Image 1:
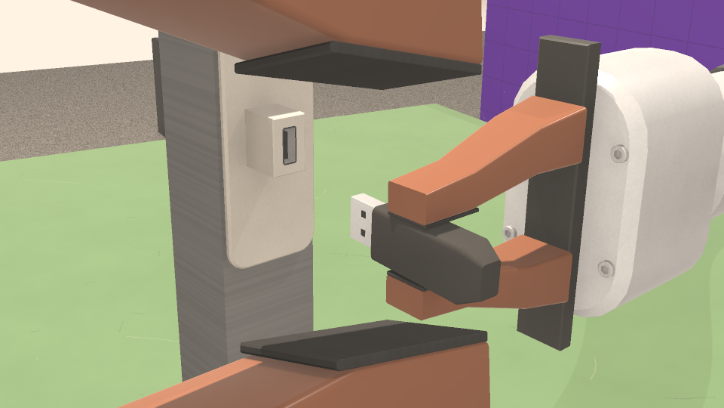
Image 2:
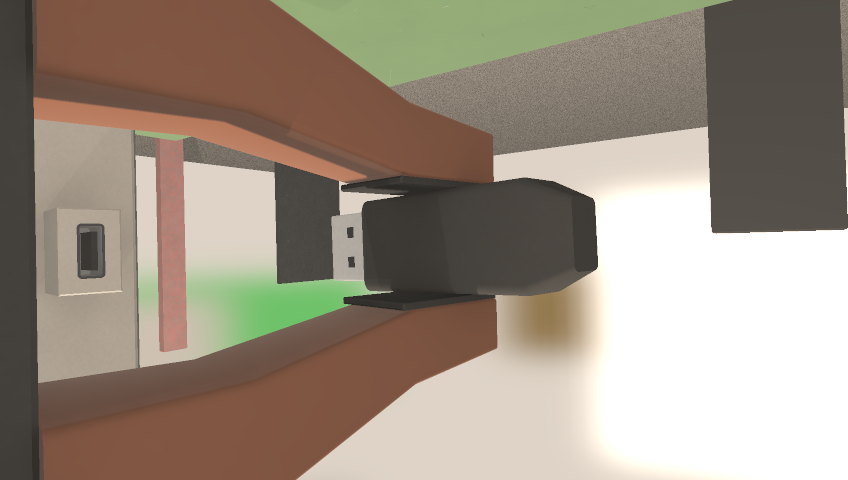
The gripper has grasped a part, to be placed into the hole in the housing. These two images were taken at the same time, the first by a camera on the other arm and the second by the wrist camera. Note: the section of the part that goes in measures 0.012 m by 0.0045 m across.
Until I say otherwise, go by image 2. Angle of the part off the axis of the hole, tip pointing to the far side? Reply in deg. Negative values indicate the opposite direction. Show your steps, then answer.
Tip at (341, 248)
30 mm back along its center line: (464, 240)
If it were straight, that would be at (462, 245)
The difference has a component of 3.2 px to the far side
At about 4.4 px/mm, that's 3.2 / 4.4 = 0.7 mm
Its tail end leans asin(0.7 / 30) = 1° that way, so its tip points to the near side
Final answer: -1
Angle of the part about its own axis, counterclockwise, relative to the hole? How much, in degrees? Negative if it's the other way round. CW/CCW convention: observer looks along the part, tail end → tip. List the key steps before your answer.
Across its tip, its midline runs from (340, 216) to (342, 279)
Matched to the hole, that would run from (340, 216) to (342, 279)
So it's rolled about 0°
Final answer: 0
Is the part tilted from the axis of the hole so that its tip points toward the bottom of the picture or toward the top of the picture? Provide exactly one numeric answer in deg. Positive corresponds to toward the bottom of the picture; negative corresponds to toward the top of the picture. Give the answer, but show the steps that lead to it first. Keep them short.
Tip at (341, 248)
30 mm back along its center line: (464, 240)
If it were straight, that would be at (462, 245)
The difference has a component of 4.1 px toward the top of the picture
At about 6.73 px/mm, that's 4.1 / 6.73 = 0.6 mm
Its tail end leans asin(0.6 / 30) = 1° that way, so its tip points toward the bottom of the picture
Final answer: 1
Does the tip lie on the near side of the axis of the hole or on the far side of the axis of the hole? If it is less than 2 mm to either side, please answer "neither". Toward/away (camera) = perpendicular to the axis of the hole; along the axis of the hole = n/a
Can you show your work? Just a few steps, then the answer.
Image 2: tip at (341, 248), hole at (91, 251)
Image 1: tip at (356, 215), hole at (289, 145)
Let g be the gap along the axis, d the offset away from image 2's camera, and s the offset downward in image 2
s ≈ 1.1 mm
In image 2 it looks 40.1 mm out along the axis: 0.22 g + 0.98 d - 0.02 s = 40.1
In image 1 it looks 23.5 mm out along the axis: 0.63 g - 0.69 d - 0.36 s = 23.5
Solving: g = 66.4 mm, d = 26.0 mm
Final answer: Far side
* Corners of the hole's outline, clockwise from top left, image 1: (283, 129), (294, 127), (295, 161), (284, 163)
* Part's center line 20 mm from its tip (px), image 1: (405, 239)
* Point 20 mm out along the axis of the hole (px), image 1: (325, 159)
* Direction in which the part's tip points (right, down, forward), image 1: [-0.63, -0.29, 0.72]
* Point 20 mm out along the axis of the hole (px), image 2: (114, 249)
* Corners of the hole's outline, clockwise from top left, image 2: (79, 226), (101, 226), (102, 275), (80, 276)
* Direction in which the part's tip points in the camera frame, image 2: [-0.72, 0.05, 0.70]
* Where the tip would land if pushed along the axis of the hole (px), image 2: (199, 251)
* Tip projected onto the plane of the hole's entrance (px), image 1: (224, 157)
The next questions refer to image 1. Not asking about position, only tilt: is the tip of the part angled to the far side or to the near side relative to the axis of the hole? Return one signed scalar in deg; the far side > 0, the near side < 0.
1
